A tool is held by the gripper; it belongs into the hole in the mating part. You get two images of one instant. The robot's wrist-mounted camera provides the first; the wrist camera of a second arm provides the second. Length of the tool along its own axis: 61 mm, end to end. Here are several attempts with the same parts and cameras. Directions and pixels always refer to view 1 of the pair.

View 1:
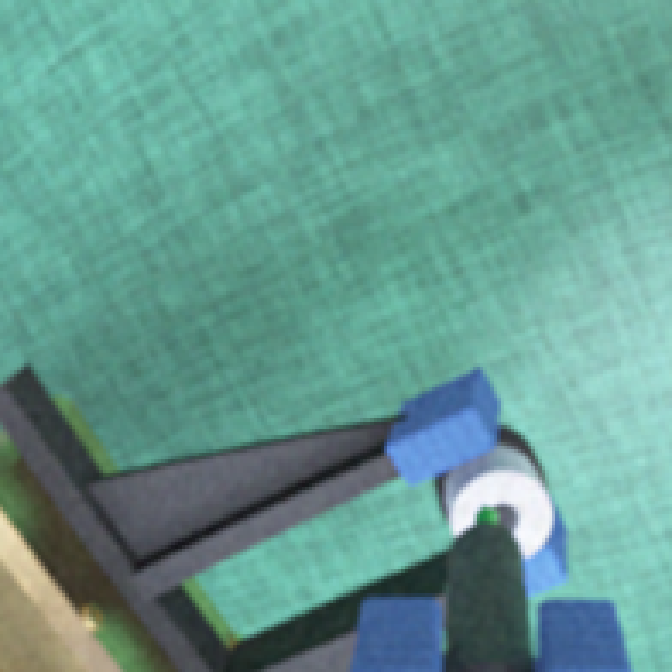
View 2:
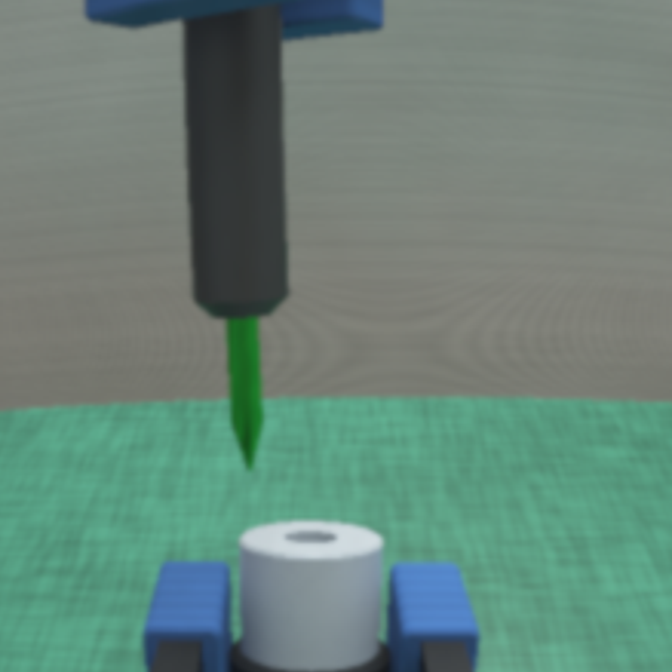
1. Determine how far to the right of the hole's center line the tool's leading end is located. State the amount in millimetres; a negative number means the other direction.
-1.9
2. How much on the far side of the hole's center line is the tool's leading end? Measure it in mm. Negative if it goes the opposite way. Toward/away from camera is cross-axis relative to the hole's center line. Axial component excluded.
-7.0

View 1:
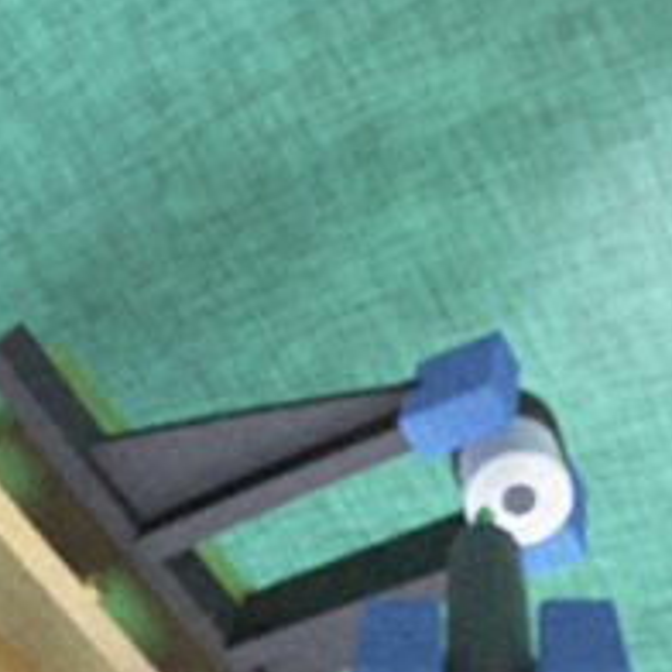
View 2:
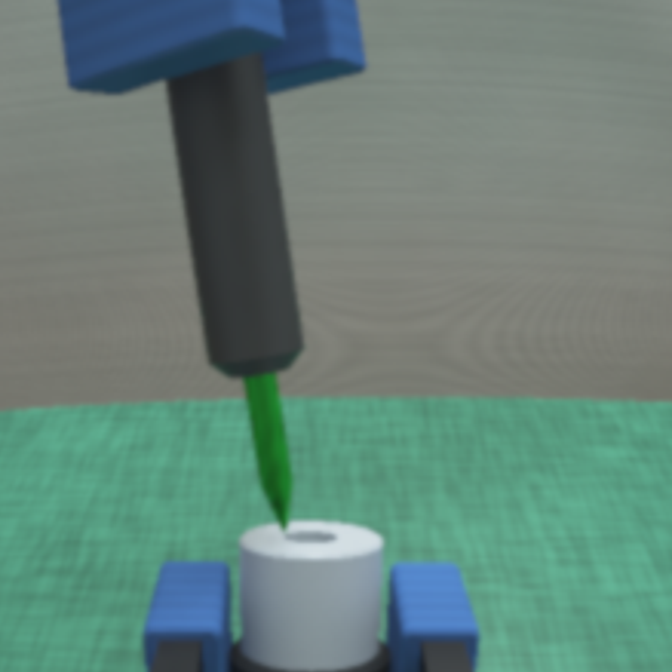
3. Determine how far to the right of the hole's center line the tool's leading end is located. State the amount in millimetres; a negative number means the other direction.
-5.5
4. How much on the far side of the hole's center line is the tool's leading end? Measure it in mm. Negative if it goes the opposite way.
-1.7

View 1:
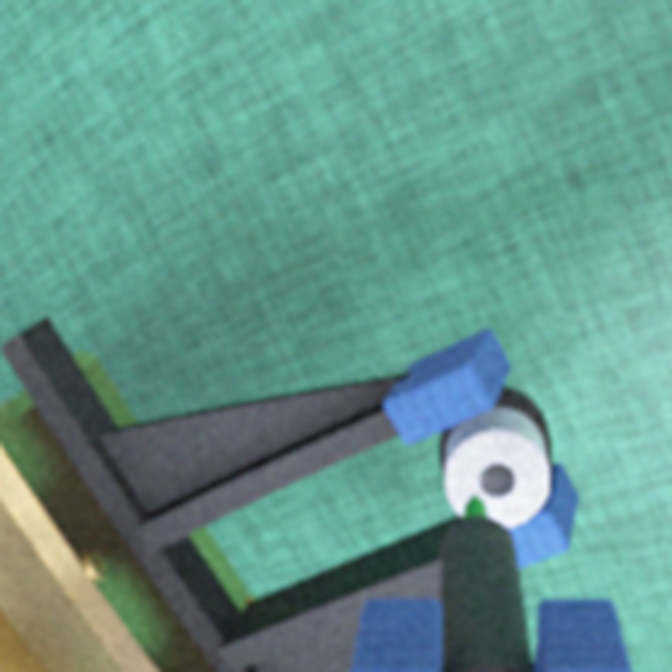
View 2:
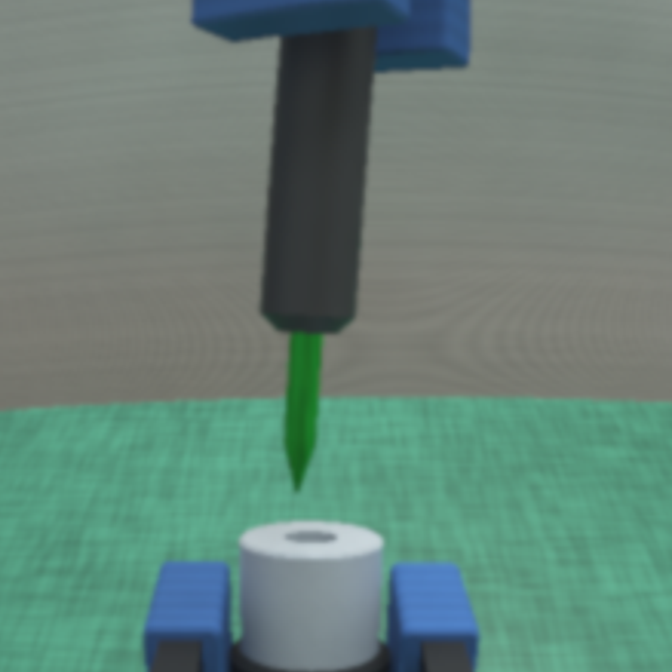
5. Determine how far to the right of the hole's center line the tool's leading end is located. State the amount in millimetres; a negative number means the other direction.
-3.8
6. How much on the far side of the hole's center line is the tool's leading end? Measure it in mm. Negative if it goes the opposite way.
-0.1

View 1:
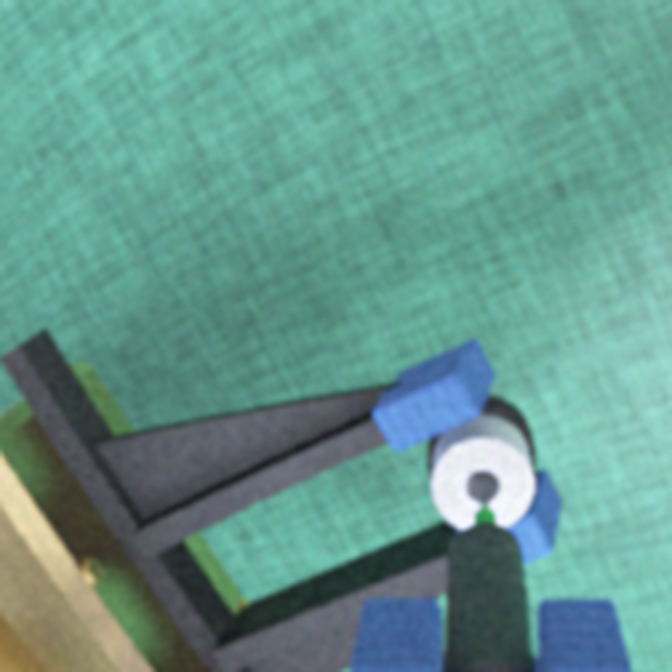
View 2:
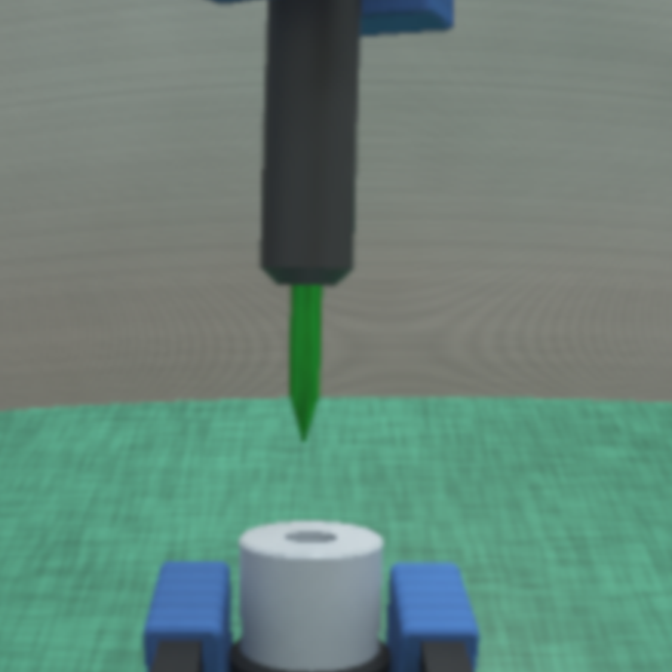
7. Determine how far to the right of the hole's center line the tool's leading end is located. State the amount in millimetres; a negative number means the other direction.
0.2
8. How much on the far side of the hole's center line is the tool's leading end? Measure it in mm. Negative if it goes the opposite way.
-1.2
